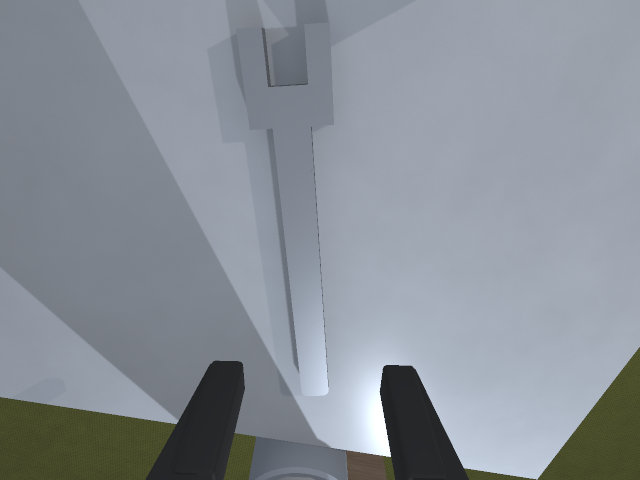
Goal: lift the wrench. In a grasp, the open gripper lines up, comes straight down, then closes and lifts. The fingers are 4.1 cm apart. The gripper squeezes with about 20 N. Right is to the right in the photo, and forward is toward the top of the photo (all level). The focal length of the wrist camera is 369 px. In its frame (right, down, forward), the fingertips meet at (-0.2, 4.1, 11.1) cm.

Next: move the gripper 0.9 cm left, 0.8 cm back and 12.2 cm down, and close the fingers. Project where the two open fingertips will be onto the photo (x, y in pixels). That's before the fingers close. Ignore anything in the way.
(267, 232) and (335, 234)

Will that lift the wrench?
Yes.
